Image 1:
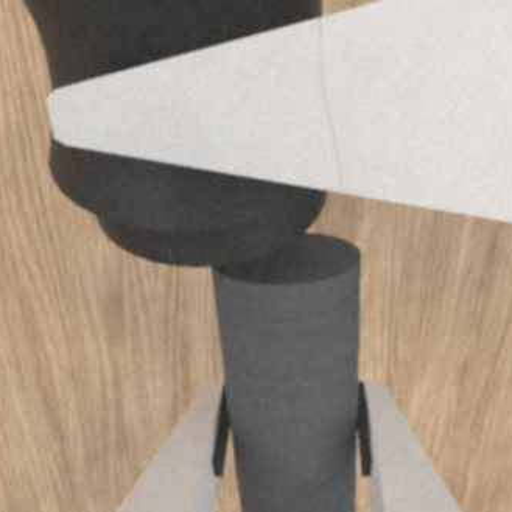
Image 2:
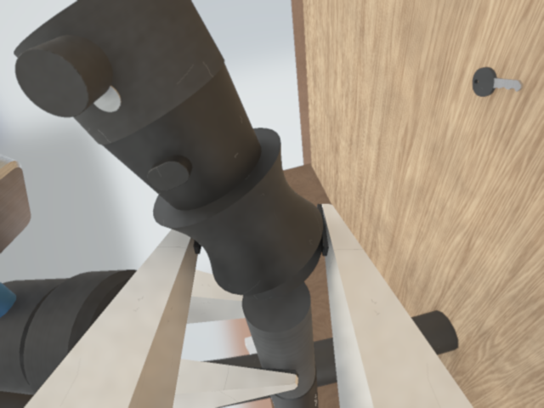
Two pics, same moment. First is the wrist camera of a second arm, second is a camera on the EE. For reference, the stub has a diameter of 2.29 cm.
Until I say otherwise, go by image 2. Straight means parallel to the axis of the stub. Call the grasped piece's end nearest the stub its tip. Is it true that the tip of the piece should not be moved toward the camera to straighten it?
Yes
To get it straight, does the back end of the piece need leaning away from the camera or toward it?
Toward the camera
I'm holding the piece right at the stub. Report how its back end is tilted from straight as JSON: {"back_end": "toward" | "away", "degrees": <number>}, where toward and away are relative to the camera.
{"back_end": "away", "degrees": 6}
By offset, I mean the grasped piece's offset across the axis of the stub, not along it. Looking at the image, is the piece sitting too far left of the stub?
No
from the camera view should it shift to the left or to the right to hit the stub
to the left
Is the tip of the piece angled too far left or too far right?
Too far right
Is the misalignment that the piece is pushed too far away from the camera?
Yes
